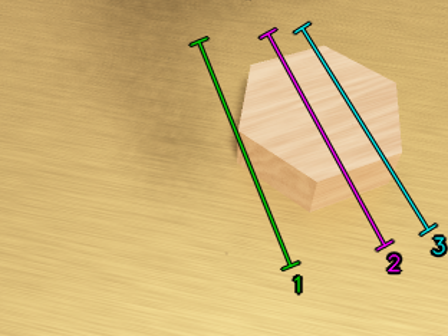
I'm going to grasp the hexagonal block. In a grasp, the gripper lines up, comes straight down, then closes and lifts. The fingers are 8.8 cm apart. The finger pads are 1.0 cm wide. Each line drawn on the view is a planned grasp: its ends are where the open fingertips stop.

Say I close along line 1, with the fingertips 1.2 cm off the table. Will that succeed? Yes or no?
No
